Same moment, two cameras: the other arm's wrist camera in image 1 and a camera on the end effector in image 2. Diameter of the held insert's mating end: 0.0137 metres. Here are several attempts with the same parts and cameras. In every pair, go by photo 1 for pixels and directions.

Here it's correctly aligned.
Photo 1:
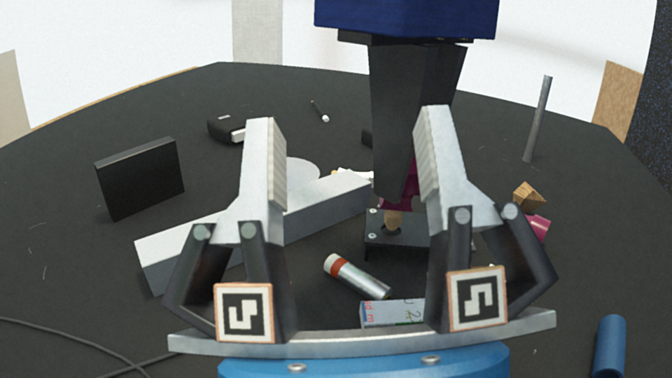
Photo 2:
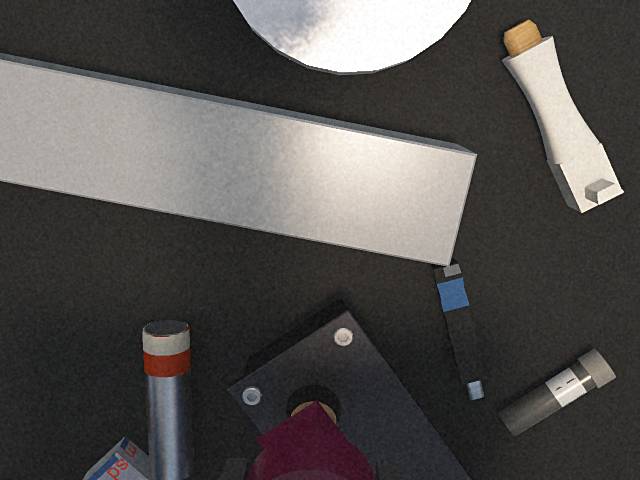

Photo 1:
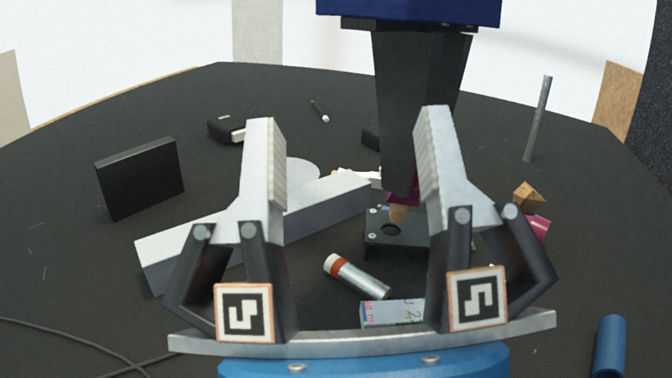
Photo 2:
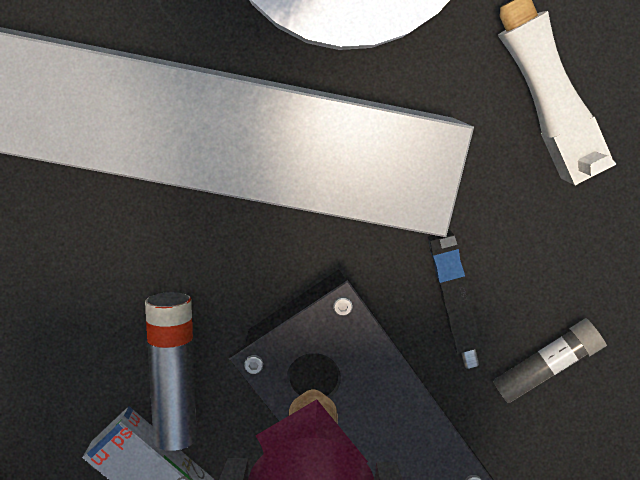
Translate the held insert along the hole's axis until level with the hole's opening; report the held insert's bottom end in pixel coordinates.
(393, 230)
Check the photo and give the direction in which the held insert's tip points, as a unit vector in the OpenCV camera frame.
[-0.11, 0.82, 0.57]

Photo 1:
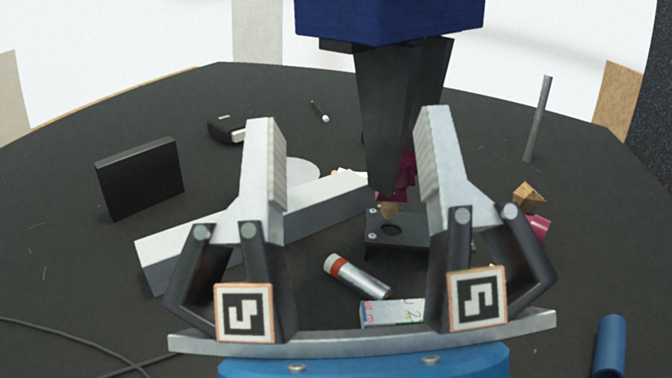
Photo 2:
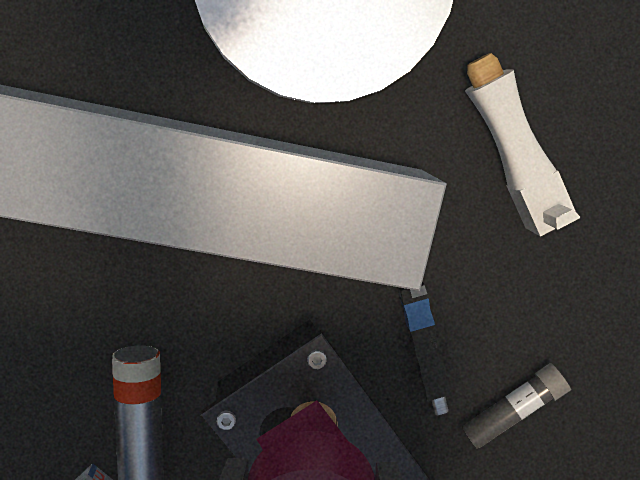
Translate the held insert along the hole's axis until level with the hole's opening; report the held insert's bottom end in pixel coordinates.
(388, 220)
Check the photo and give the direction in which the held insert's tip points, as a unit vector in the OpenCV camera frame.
[0.01, 0.82, 0.57]
